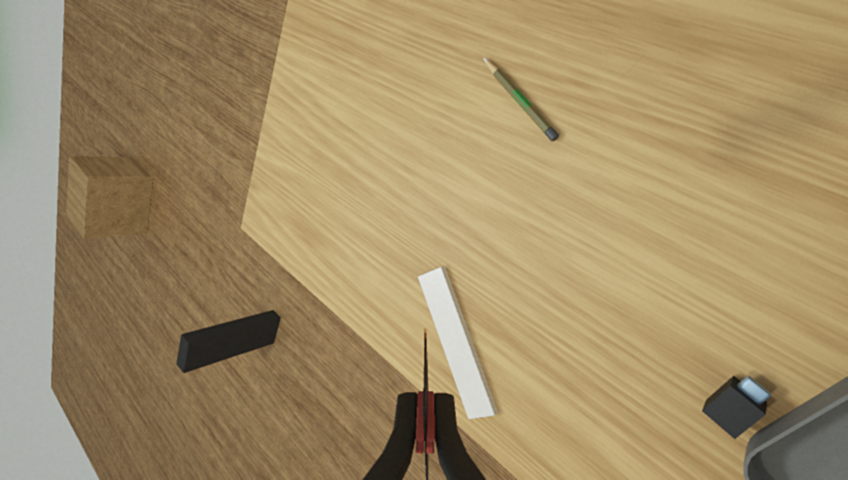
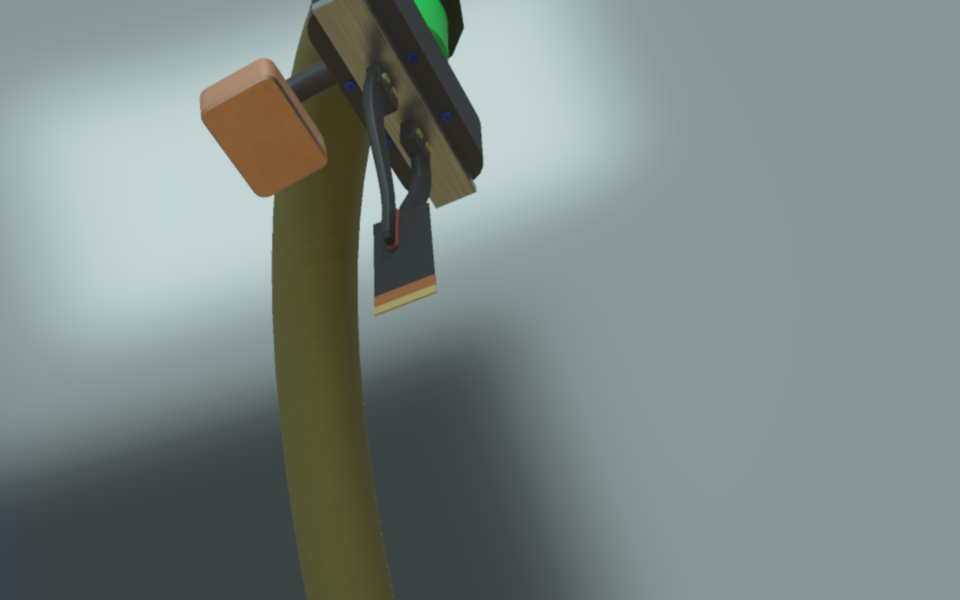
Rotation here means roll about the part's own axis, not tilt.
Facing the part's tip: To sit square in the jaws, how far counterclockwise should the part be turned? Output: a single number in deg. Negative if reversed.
2.8
